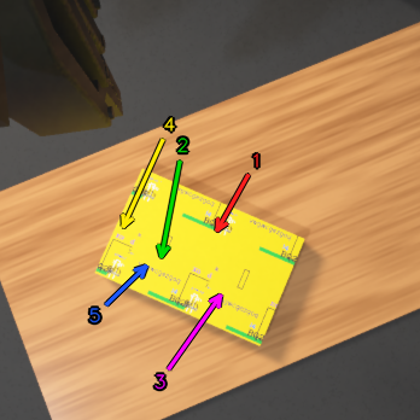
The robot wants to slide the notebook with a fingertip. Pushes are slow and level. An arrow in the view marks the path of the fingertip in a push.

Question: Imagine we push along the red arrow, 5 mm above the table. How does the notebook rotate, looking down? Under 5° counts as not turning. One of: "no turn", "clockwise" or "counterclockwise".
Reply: no turn

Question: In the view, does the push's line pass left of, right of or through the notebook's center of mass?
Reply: Through it

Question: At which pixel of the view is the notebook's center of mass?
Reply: [200, 255]

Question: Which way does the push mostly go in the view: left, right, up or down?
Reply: down

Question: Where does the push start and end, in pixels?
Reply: From [247, 175] to [217, 229]
